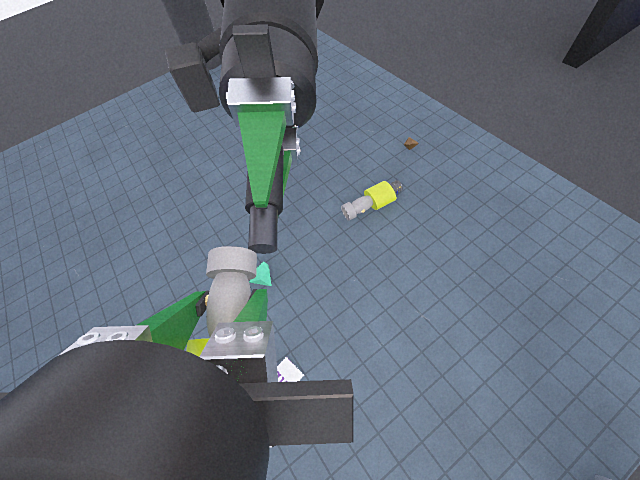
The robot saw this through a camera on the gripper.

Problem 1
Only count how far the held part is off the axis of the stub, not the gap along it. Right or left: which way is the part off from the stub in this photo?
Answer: It's off to the left.
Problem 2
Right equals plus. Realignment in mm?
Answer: 14.2 mm
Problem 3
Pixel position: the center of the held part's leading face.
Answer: [233, 254]
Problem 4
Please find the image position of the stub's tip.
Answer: [262, 249]
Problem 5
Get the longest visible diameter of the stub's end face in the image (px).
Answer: 29
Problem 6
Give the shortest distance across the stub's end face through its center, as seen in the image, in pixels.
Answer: 10
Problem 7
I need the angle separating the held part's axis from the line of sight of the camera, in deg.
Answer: 71
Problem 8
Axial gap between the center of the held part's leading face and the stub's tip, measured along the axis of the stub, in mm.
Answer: 2.6 mm
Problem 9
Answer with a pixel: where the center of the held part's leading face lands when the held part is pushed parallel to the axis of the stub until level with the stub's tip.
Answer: [233, 249]
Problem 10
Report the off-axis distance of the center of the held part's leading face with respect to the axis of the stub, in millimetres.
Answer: 14.4
